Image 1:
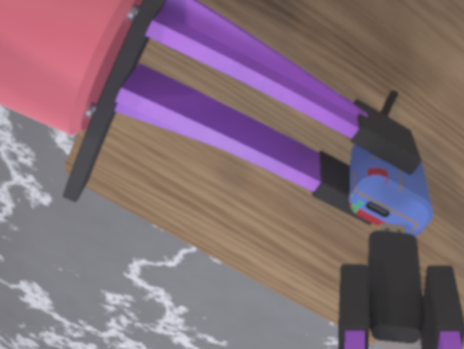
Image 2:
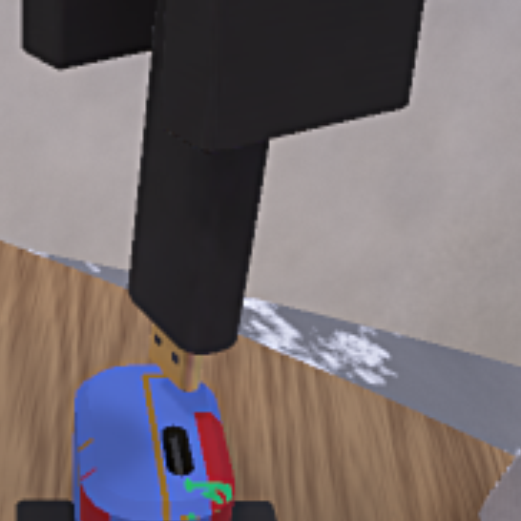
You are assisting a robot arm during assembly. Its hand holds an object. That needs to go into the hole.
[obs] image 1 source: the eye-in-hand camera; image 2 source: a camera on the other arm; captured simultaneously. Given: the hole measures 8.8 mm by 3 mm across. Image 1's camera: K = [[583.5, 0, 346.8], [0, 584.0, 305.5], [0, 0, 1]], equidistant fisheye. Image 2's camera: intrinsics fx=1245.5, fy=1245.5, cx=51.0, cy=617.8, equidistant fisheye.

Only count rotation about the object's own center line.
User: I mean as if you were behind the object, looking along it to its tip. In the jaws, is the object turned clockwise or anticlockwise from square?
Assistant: clockwise
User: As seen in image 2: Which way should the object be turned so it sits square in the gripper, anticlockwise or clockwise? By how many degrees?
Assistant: 6° anticlockwise
